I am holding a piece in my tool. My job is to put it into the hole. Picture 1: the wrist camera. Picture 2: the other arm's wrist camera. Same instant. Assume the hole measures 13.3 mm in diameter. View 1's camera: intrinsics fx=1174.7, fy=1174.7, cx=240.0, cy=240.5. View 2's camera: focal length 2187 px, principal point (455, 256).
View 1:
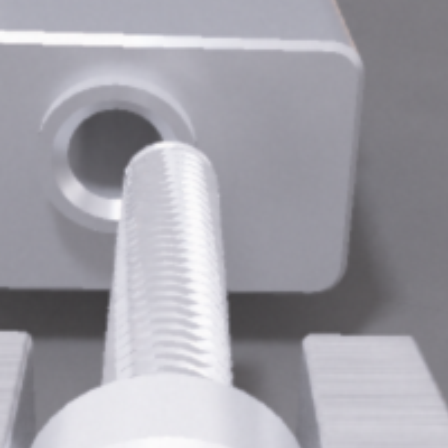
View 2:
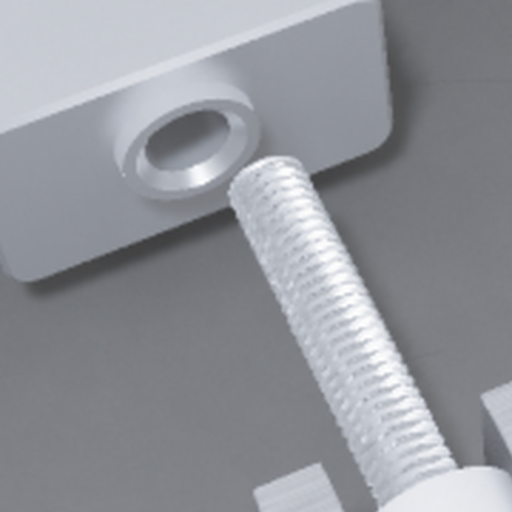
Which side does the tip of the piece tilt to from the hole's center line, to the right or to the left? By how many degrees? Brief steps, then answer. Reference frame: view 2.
Tip at (265, 181)
50 mm back along its center line: (403, 457)
If it were straight, that would be at (403, 457)
The difference has a component of 0.0 px to the right
At about 7.55 px/mm, that's 0.0 / 7.55 = 0.0 mm
Its tail end leans asin(0.0 / 50) = 0° that way
So: 0 degrees

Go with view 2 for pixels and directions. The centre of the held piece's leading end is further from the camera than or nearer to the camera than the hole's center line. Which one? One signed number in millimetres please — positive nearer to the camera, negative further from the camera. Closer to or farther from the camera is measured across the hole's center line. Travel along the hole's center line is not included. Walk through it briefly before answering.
View 2: tip at (265, 181), hole at (192, 150)
View 1: tip at (170, 183), hole at (116, 161)
Let g be the gap along the axis, d the offset away from view 2's camera, and s the offset to the right in view 2
s ≈ 7.5 mm
In view 2 it looks 8.5 mm out along the axis: 0.8 g + 0.6 d - 0.01 s = 8.5
In view 1 it looks 1.9 mm out along the axis: 0.4 g + 0.89 d - 0.24 s = 1.9
Solving: g = 11.5 mm, d = -1.0 mm
So: 1.0

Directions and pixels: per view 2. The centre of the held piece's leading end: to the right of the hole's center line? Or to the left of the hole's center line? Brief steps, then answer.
Tip at (265, 181), hole at (192, 150)
Gap along the axis ≈ 11.4 mm
Pushed straight in, it lands at (236, 124)
Its miss has a component of 51.0 px to the right
Scale that way ≈ 6.81 px/mm
Offset = 51.0 / 6.81 = 7.5 mm
So: right
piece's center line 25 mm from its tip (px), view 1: (169, 280)
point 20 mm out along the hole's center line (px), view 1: (108, 227)
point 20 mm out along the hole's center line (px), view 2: (241, 252)
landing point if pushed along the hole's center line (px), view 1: (171, 148)
